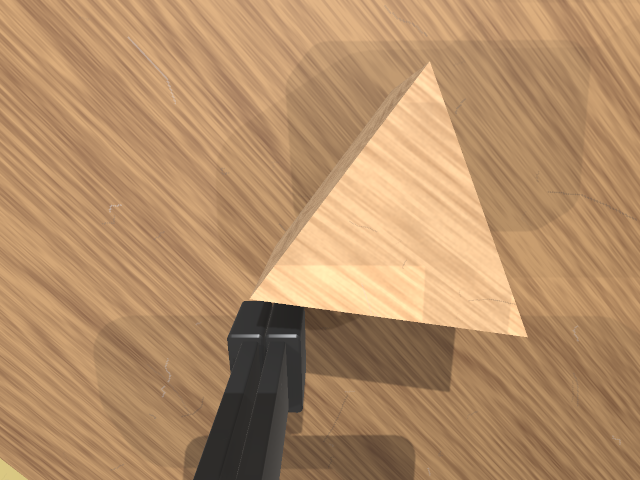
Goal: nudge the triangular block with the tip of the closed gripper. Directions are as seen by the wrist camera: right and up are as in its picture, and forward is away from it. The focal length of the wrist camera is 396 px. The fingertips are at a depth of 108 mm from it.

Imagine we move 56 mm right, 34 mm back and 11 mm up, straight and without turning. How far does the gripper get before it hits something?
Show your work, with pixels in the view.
Path of the gripper's tip: [274, 336] to [557, 320]
Height above the table: 16 mm to 45 mm
After 24 mm, a finger hits the triangular block at [383, 292].
Answer: About 24 mm

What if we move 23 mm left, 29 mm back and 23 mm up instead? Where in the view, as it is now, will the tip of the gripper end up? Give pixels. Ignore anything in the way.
[143, 253]

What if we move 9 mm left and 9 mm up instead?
[243, 301]
